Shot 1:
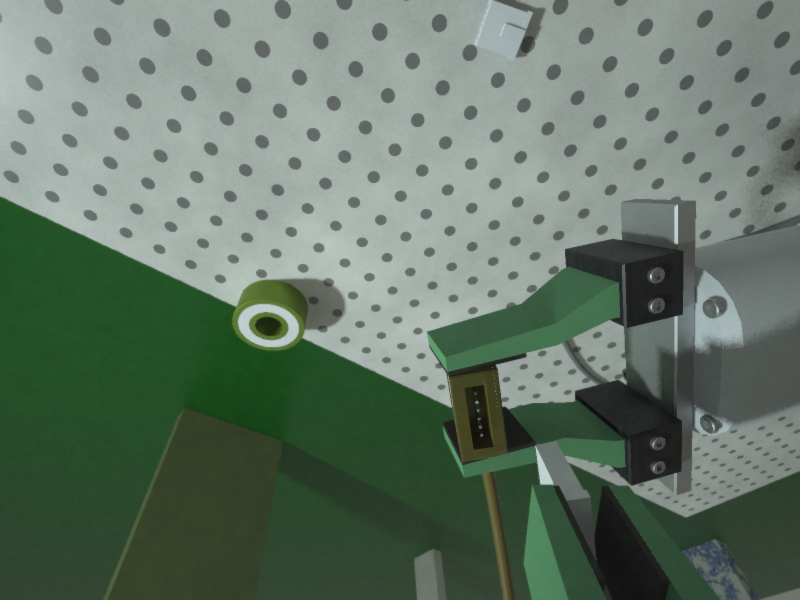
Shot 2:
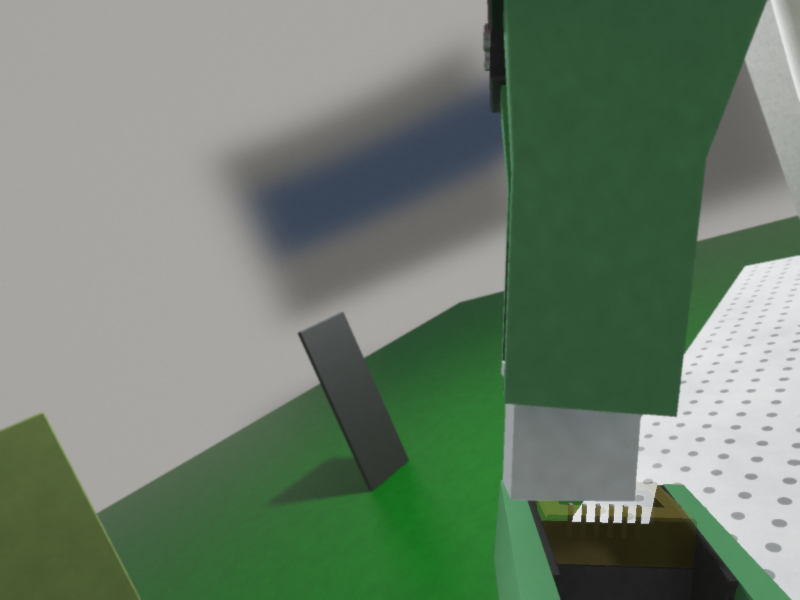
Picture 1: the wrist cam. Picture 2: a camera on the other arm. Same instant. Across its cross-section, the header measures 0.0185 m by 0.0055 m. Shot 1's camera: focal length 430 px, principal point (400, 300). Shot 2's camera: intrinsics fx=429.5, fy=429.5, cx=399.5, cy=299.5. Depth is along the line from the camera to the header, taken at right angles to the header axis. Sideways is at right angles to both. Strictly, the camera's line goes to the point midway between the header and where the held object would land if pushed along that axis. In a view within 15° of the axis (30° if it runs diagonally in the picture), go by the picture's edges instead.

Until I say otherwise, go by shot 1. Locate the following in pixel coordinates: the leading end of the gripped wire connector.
(549, 473)

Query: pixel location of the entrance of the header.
(479, 417)

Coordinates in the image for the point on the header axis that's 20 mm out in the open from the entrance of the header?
(495, 468)

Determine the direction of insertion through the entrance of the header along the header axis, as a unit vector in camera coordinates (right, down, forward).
[0.01, -0.28, 0.96]

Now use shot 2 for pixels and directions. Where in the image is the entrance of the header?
(605, 497)

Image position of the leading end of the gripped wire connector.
(566, 492)

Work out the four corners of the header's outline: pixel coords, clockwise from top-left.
(550, 487), (648, 490), (665, 507), (559, 504)

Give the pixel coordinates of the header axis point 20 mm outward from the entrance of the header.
(612, 392)

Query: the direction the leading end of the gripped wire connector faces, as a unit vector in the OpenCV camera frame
[-0.01, 0.99, 0.11]

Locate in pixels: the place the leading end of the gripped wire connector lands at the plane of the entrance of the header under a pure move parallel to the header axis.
(563, 547)

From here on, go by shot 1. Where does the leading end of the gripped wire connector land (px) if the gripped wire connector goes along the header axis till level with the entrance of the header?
(538, 451)

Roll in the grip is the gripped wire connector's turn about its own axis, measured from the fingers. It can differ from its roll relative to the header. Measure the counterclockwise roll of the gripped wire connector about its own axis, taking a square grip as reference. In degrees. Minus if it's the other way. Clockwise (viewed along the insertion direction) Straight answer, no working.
12

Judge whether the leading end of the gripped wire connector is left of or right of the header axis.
right

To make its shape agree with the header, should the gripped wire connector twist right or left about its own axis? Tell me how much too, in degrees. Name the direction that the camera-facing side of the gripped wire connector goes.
right, 1 degree

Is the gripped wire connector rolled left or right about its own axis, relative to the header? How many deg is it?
left, 1 degree

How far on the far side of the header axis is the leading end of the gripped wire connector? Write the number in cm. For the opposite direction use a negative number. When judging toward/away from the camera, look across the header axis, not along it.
1.53

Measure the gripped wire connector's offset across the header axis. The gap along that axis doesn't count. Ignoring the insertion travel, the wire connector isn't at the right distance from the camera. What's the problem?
It's too far from the camera.
